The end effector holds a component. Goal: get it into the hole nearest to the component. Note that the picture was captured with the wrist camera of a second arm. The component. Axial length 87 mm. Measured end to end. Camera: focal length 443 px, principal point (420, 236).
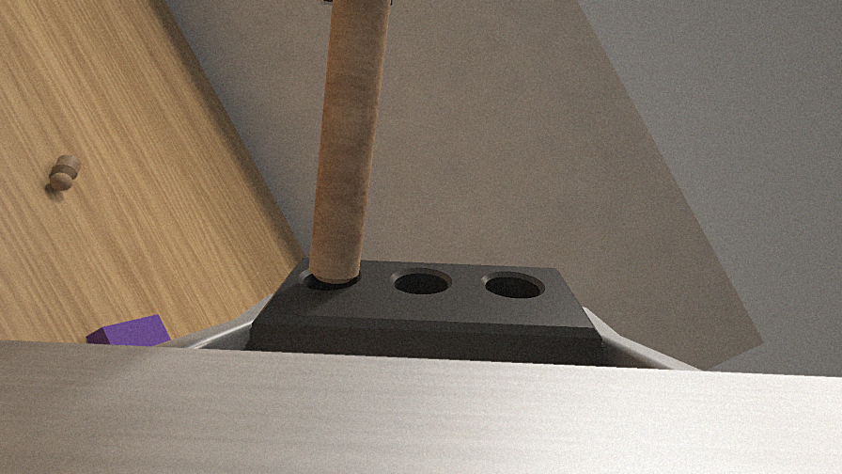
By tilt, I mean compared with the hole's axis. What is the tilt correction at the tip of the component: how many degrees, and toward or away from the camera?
4° away from the camera
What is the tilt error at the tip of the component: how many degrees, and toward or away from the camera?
4° toward the camera
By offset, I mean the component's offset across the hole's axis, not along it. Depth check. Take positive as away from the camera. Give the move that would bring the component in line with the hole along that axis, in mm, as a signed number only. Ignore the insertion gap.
+2.5
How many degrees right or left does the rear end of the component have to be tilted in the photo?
7° left.
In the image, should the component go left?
Yes
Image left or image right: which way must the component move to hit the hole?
Image left
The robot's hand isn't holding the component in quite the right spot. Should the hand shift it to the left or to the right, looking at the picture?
It should shift it to the left.
